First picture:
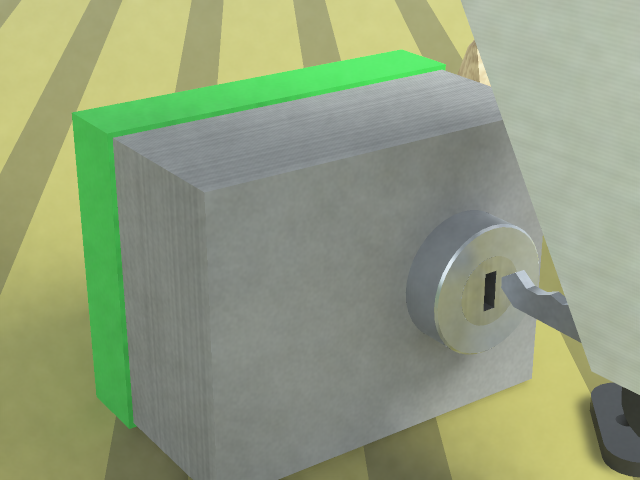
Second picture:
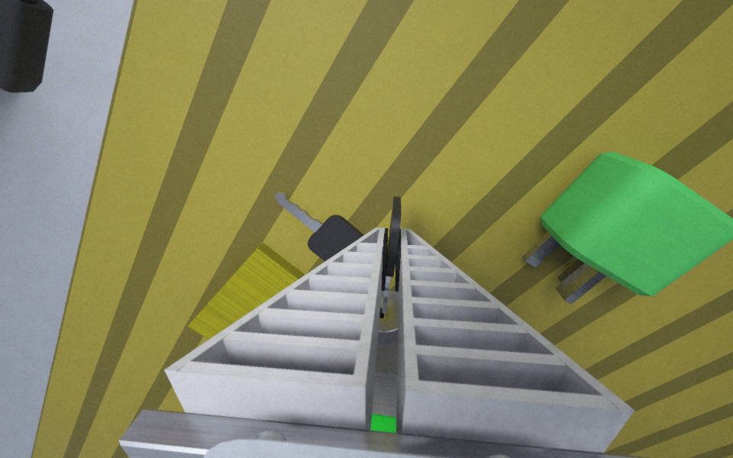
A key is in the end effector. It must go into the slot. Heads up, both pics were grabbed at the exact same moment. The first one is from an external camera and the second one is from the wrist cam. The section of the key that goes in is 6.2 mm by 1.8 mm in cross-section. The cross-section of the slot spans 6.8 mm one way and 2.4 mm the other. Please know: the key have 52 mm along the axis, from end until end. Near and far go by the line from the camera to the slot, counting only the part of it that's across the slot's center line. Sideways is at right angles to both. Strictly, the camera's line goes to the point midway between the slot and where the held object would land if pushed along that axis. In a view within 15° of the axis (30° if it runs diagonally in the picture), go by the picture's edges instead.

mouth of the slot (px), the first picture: (489, 291)
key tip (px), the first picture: (505, 281)
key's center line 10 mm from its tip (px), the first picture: (550, 304)
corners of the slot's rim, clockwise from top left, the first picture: (485, 274), (496, 270), (494, 307), (483, 311)
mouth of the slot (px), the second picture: (381, 312)
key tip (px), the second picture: (383, 311)
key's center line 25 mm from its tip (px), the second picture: (389, 266)
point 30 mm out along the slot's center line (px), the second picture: (388, 259)
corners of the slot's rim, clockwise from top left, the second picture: (379, 307), (384, 308), (383, 318), (378, 317)
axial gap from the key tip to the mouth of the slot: 4.4 mm
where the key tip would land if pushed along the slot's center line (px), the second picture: (382, 319)
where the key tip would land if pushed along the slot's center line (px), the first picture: (486, 271)

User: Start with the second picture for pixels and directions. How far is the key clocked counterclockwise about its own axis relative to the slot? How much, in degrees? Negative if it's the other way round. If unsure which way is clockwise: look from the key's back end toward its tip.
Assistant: 1

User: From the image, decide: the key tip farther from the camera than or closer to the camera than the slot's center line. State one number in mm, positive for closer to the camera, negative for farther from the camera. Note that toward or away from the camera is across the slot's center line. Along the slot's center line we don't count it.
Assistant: 3.8

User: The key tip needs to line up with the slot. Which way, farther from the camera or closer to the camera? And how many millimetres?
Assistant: 3.8 mm farther

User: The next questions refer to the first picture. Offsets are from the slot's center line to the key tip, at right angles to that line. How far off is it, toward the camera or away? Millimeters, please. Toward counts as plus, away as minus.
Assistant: +2.9 mm

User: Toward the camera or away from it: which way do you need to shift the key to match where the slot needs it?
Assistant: Away

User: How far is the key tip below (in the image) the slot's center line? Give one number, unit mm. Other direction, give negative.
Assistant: -2.6

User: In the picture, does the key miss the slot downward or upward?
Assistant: It misses upward in the picture.
